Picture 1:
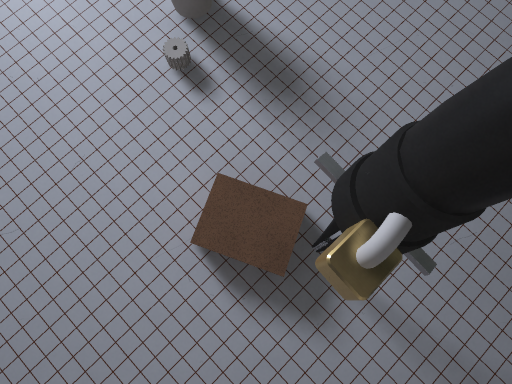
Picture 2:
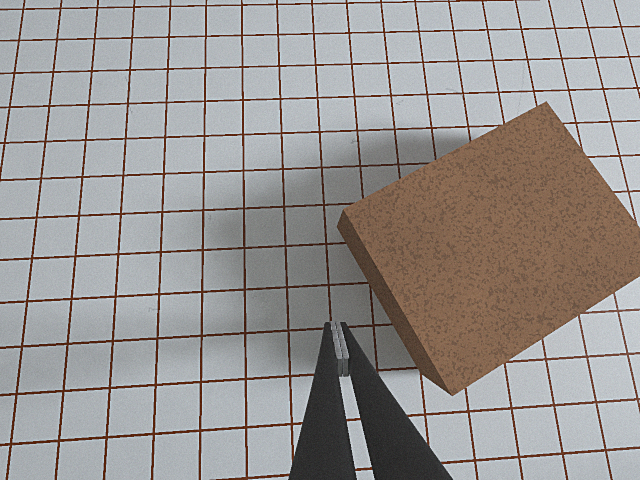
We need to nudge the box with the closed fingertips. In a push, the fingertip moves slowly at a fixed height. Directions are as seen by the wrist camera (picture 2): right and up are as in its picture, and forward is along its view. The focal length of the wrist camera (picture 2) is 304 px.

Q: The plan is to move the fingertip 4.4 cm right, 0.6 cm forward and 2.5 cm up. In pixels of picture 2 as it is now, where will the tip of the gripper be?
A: [434, 268]

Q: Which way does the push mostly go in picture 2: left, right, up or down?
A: right

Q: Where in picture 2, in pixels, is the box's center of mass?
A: [481, 241]

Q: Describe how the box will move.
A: It slides along with almost no turn.
